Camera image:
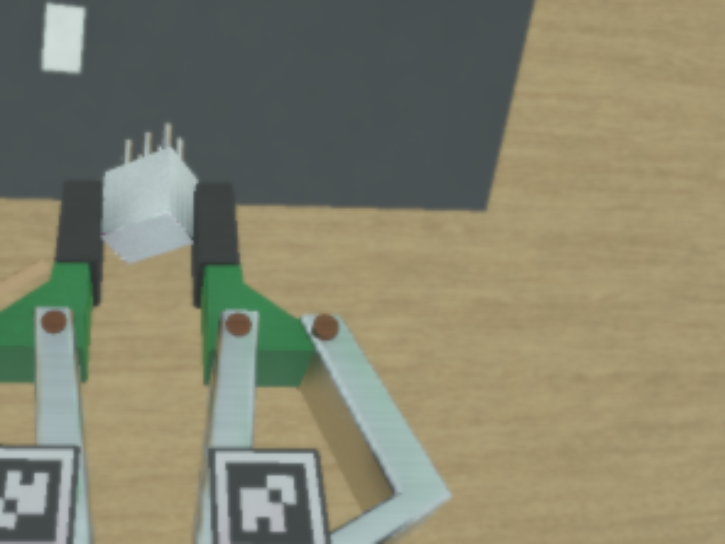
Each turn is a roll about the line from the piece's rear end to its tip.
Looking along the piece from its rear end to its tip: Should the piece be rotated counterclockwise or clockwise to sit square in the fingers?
clockwise

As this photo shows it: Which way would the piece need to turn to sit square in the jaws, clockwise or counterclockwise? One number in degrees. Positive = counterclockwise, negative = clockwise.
-32

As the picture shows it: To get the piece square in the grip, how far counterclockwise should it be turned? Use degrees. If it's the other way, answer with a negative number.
-32
